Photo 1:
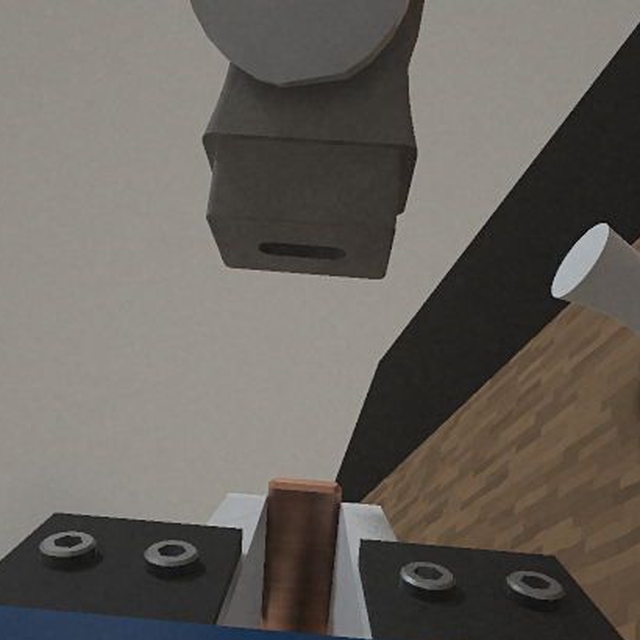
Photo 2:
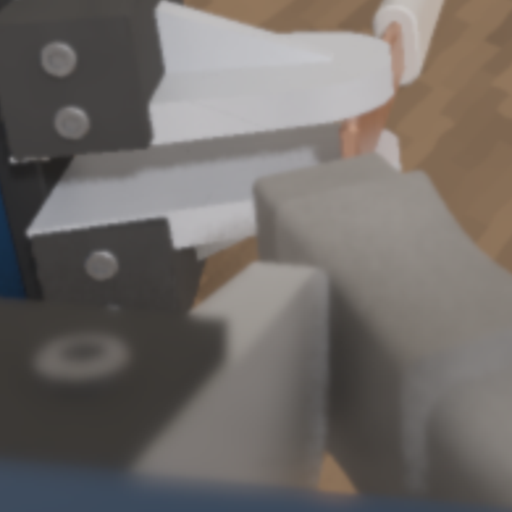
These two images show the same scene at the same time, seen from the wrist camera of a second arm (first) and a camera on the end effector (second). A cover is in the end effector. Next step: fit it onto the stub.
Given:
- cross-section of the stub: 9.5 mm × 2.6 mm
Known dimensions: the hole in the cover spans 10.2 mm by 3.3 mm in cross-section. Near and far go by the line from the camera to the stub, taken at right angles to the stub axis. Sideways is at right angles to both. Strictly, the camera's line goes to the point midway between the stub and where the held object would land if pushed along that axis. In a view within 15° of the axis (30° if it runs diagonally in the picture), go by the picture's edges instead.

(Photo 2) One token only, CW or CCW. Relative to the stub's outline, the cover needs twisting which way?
CCW
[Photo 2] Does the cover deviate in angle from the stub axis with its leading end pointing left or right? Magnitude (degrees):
30° left
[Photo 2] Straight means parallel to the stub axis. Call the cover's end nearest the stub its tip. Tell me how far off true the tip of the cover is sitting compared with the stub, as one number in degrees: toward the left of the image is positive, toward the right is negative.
30°
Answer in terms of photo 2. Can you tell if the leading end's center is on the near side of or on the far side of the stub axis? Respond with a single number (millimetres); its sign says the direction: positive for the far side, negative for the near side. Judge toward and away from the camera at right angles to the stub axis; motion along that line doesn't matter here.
-3.4
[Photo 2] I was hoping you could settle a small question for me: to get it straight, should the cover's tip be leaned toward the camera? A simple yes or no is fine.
Yes
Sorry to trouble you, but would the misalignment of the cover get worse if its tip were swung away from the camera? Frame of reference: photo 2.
Yes
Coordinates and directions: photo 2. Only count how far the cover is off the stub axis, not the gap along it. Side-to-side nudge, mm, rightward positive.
-1.2 mm
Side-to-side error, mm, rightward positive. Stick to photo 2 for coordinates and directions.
1.2 mm
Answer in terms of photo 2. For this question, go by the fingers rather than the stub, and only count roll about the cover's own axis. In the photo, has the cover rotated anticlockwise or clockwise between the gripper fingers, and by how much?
It has rotated 4° anticlockwise between the fingers.
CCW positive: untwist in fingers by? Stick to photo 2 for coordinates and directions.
-4°
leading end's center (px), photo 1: (301, 251)
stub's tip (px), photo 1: (305, 481)
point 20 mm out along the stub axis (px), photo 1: (317, 330)
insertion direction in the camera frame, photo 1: [-0.06, 0.94, 0.34]
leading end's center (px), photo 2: (323, 254)
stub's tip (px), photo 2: (350, 159)
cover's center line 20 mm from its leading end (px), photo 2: (407, 358)
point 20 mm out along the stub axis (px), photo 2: (318, 235)
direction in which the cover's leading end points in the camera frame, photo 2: [-0.47, -0.32, 0.82]
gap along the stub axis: 28.6 mm
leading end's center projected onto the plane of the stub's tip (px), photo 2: (367, 140)
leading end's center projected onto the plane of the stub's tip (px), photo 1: (286, 471)
